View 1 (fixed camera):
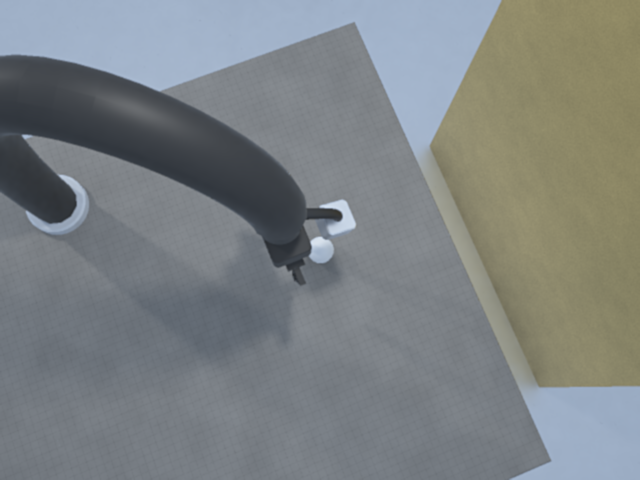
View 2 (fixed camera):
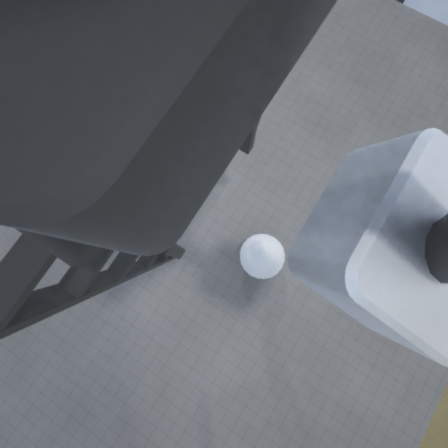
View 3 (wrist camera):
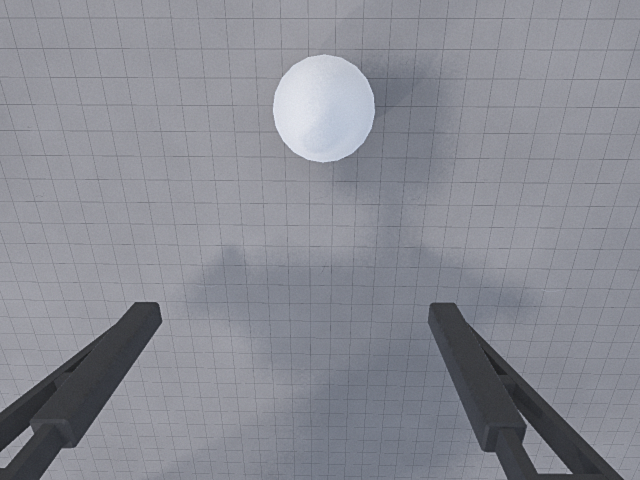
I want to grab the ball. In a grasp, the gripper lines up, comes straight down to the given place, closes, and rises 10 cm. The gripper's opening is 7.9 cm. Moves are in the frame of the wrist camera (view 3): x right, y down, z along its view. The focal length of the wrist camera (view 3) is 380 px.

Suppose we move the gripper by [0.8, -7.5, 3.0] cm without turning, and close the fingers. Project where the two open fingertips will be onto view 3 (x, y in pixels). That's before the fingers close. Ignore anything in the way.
[216, 99] and [427, 97]

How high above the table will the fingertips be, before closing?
2.3 cm

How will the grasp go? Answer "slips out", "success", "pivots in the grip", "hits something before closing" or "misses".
success
